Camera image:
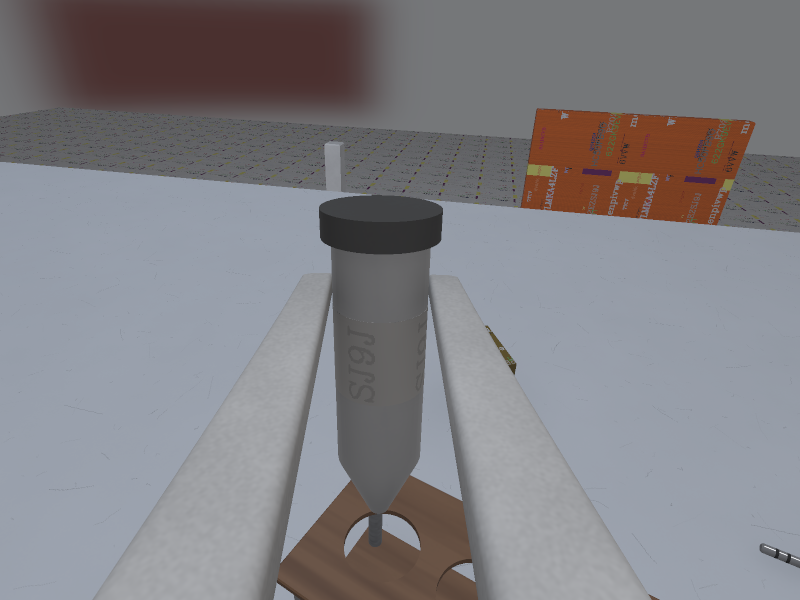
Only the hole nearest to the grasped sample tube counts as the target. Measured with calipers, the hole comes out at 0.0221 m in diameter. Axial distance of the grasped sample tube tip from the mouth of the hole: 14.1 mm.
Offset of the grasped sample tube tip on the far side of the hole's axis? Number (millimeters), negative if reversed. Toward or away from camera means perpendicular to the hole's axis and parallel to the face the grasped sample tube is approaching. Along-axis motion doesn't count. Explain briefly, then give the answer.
Bottom at [378, 506], hole at [382, 543]
Gap along the axis ≈ 14.1 mm
Pushed straight in, it lands at [378, 537]
Its miss has a component of 5.8 px to the far side
Scale that way ≈ 3.23 px/mm
Offset = 5.8 / 3.23 = 1.8 mm
Answer: 1.8

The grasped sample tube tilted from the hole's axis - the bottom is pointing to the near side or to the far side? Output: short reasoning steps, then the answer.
If it were straight, the grasped sample tube would be seen about 37° from end-on
It's seen about 43° from end-on
Its rear end leans 43 - 37 = 6° to the far side, so its bottom points to the near side
Answer: near side

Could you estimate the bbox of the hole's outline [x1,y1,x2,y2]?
[343, 510, 420, 582]

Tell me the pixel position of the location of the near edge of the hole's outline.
[381, 582]

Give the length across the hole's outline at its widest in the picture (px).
77 px

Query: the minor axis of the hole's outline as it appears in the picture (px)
72 px

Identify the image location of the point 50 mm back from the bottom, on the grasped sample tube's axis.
[380, 347]

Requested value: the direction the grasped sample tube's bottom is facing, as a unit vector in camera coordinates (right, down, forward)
[-0.02, 0.92, 0.39]

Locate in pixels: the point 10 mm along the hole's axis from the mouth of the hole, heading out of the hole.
[382, 521]

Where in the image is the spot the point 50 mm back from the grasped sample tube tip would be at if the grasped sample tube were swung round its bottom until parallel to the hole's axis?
[381, 360]
